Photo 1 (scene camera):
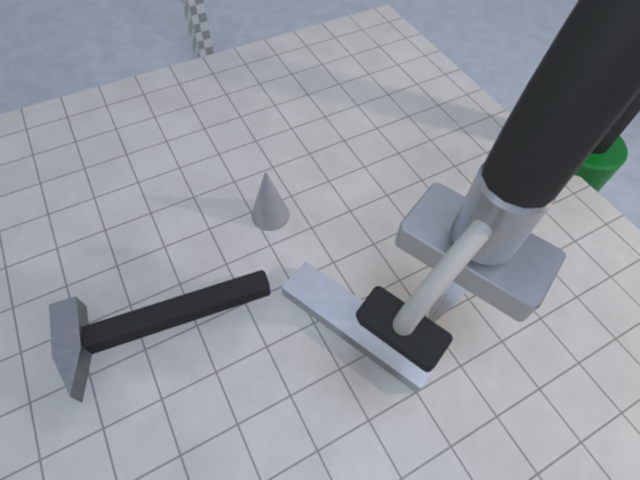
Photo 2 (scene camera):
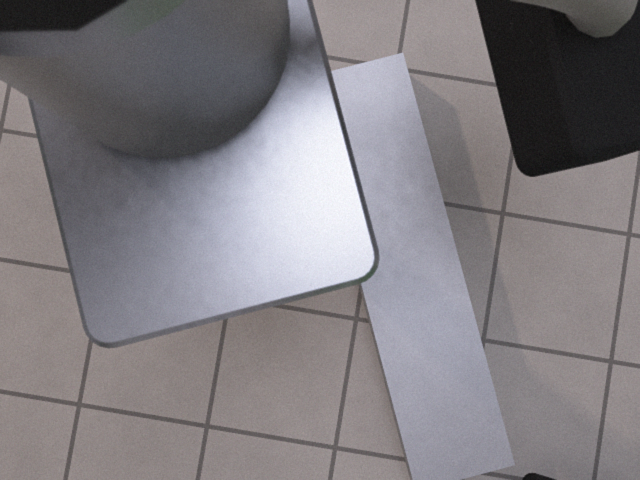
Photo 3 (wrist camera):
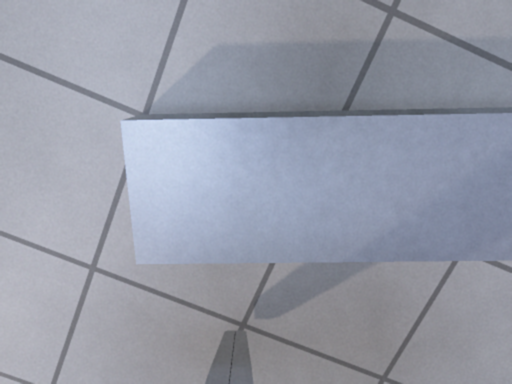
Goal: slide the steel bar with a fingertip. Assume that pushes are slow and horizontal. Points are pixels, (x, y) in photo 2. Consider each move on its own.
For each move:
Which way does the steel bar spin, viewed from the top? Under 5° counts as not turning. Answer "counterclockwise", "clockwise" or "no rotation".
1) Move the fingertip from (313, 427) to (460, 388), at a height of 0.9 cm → counterclockwise
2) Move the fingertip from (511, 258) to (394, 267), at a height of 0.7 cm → no rotation
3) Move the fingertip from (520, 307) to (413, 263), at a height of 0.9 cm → no rotation
